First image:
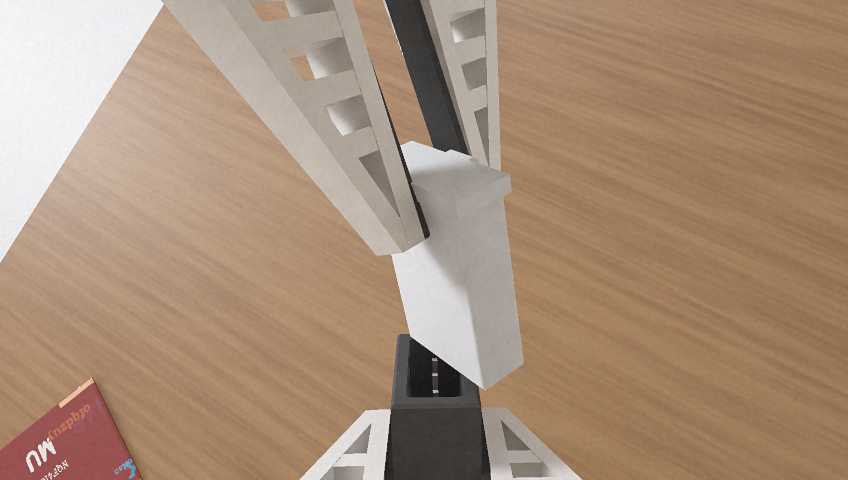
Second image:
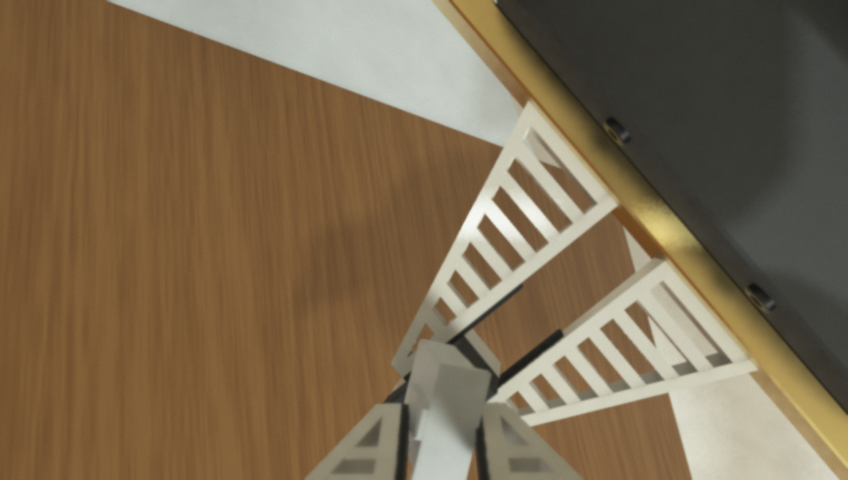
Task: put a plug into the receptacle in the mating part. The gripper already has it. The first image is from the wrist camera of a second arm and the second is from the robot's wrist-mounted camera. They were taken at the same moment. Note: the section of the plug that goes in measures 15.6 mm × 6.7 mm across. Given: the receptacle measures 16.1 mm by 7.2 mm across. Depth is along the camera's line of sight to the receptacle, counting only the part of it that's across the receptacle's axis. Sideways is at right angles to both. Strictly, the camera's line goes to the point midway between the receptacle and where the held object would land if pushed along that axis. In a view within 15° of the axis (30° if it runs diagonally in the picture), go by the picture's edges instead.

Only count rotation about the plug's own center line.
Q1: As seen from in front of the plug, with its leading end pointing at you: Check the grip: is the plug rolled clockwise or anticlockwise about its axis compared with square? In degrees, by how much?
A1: 15° anticlockwise
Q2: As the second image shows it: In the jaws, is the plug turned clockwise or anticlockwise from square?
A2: clockwise
